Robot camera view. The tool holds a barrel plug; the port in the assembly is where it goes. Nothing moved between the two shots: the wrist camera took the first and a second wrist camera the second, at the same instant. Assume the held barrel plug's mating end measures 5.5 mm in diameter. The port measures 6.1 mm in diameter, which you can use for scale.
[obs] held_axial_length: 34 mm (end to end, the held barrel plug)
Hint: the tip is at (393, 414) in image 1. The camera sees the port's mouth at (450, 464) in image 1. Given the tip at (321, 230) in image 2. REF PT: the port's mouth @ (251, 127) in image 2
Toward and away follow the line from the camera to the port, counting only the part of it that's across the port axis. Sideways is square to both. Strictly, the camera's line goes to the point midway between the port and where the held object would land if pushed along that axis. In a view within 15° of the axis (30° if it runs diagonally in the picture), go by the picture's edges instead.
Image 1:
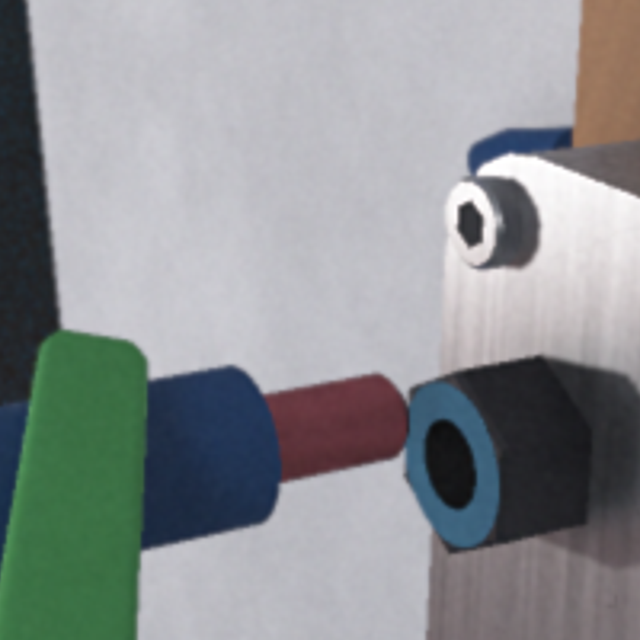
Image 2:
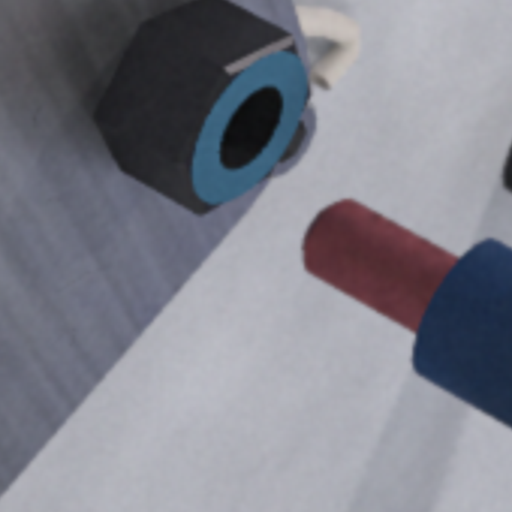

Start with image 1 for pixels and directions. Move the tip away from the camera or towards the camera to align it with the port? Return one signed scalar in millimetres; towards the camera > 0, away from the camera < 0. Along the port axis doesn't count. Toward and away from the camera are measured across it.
-4
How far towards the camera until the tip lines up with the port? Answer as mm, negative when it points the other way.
-4
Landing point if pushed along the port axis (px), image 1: (470, 398)
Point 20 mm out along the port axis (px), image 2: (506, 268)
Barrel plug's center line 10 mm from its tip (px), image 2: (445, 300)
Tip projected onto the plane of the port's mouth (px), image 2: (250, 190)
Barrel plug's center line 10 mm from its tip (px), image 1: (255, 441)
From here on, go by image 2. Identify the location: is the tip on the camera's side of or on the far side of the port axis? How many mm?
4 mm to the far side
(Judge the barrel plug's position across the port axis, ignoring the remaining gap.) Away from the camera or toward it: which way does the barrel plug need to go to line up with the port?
toward
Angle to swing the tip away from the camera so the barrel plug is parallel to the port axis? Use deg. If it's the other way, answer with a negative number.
-0.3
